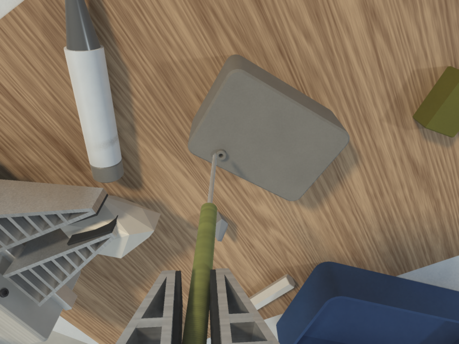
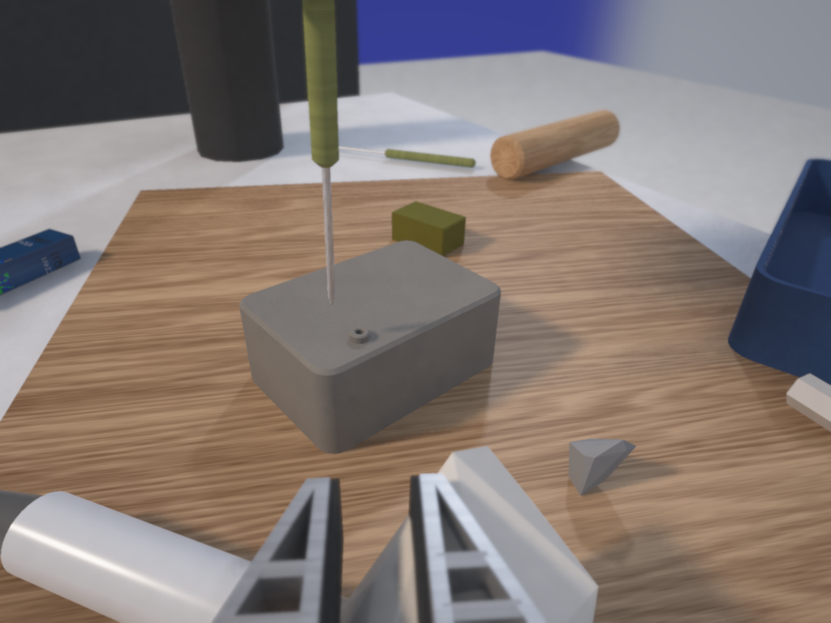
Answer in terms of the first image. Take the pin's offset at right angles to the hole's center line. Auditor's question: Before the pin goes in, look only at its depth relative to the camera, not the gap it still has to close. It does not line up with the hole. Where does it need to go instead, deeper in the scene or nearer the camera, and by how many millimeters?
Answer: Deeper in the scene, 6.6 mm

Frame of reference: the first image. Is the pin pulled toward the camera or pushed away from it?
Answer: pulled

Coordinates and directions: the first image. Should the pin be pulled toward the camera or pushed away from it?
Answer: pushed

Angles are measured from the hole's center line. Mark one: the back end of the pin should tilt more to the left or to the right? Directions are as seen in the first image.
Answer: right

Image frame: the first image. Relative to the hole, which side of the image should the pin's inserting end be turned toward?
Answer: Left

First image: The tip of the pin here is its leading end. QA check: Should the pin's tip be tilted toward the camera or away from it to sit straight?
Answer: The tip should be tilted 3° away from the camera.

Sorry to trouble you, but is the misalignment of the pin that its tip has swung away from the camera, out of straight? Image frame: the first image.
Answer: No

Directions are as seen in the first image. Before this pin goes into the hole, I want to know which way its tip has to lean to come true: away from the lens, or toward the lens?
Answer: Away from the lens

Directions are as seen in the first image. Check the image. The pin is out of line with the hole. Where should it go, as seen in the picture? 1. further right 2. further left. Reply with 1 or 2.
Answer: 1

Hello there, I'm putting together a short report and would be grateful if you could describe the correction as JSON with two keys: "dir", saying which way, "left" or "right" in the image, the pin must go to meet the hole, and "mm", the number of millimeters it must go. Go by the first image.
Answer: {"dir": "right", "mm": 2.9}

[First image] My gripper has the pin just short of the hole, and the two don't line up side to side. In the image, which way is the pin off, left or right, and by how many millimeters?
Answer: Left, 2.9 mm
